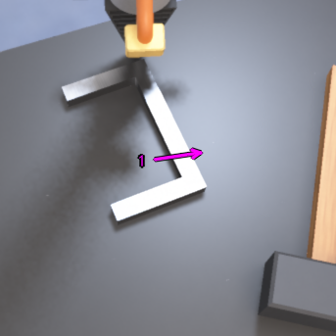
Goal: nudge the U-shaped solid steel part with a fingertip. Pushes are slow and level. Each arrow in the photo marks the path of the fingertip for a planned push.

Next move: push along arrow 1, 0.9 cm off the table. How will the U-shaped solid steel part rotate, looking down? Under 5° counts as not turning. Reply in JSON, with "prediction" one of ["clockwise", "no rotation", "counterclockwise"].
{"prediction": "counterclockwise"}
